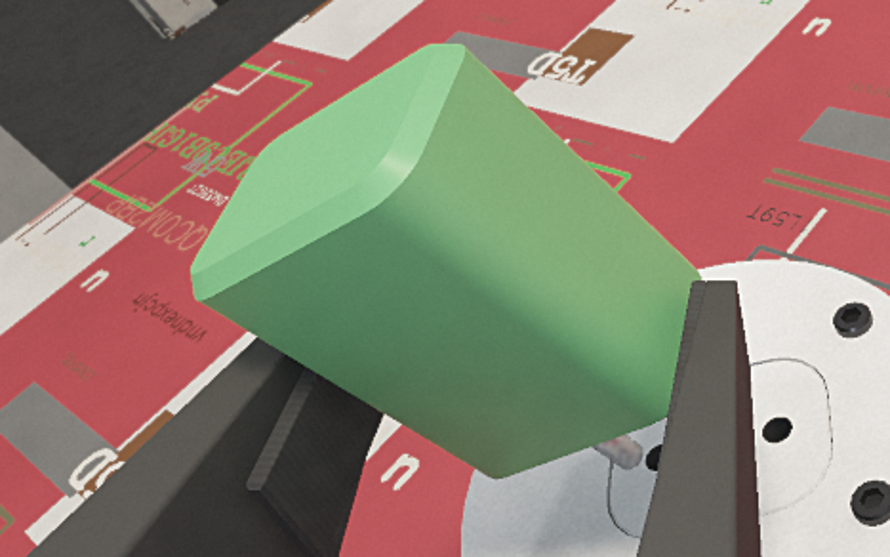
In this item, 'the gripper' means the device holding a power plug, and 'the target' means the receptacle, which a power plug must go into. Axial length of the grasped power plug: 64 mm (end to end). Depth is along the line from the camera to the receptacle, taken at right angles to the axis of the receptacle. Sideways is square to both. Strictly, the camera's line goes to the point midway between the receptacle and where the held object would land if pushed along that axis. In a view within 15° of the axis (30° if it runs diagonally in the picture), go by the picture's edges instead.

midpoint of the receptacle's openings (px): (718, 443)
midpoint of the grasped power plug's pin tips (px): (684, 441)
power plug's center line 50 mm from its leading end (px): (415, 235)
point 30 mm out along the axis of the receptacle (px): (636, 318)
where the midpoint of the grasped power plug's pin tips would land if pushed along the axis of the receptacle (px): (697, 461)
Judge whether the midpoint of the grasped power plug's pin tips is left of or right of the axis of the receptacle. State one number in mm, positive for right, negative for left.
-4.0
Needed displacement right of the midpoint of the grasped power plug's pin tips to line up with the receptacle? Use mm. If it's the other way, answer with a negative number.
4.0
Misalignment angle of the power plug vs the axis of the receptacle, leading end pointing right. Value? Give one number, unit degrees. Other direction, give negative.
13.7
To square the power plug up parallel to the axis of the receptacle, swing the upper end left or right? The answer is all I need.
right
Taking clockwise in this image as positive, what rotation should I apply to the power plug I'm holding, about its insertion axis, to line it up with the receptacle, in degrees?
-6.0°
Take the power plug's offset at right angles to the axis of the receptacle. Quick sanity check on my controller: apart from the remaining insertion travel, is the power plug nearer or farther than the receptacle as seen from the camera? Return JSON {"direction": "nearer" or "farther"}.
{"direction": "nearer"}
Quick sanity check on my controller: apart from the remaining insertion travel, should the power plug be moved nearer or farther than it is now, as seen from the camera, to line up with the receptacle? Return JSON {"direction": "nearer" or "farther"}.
{"direction": "farther"}
